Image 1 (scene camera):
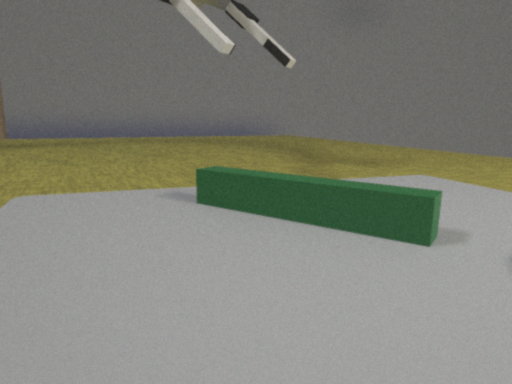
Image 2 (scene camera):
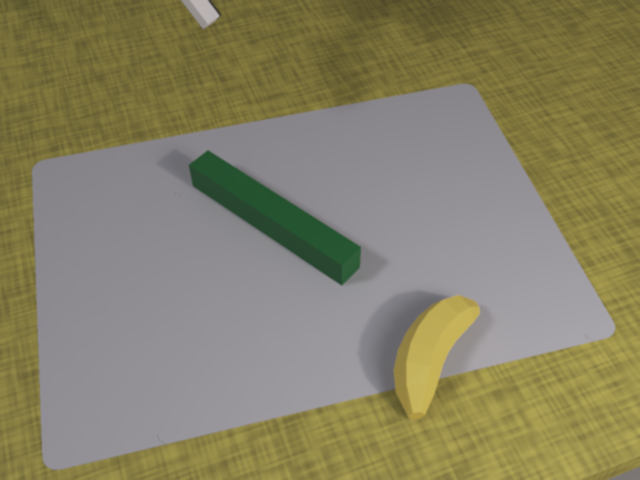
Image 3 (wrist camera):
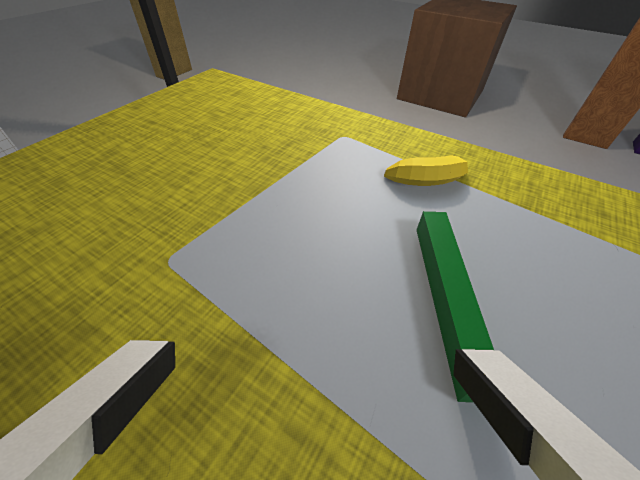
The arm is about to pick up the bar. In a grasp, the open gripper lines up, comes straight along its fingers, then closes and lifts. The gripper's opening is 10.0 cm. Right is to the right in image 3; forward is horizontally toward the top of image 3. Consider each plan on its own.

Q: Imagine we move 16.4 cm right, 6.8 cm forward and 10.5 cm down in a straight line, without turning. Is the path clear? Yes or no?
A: No

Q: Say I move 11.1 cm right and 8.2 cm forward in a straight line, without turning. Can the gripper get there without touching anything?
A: Yes.

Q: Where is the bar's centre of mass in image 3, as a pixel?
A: (450, 290)

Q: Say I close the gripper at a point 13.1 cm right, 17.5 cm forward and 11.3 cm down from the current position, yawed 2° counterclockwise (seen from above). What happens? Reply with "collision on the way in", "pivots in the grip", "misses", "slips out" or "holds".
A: holds

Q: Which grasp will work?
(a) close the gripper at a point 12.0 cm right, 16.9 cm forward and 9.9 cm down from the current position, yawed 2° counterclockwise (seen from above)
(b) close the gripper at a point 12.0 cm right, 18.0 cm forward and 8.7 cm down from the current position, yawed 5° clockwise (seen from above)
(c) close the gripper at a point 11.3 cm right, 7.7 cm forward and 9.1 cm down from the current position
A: (a)

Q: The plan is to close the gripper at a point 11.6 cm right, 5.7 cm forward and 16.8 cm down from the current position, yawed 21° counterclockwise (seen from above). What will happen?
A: A finger hits the table on the way in.
